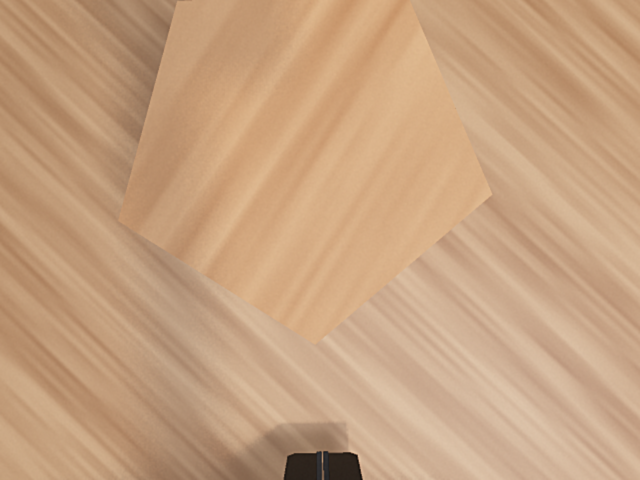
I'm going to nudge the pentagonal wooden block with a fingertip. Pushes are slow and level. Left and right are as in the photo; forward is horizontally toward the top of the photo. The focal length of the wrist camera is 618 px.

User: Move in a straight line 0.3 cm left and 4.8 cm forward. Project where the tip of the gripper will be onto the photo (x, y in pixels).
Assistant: [309, 255]

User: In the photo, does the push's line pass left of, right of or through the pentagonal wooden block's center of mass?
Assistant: Through it

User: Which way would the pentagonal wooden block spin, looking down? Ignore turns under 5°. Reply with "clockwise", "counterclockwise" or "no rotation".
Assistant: no rotation
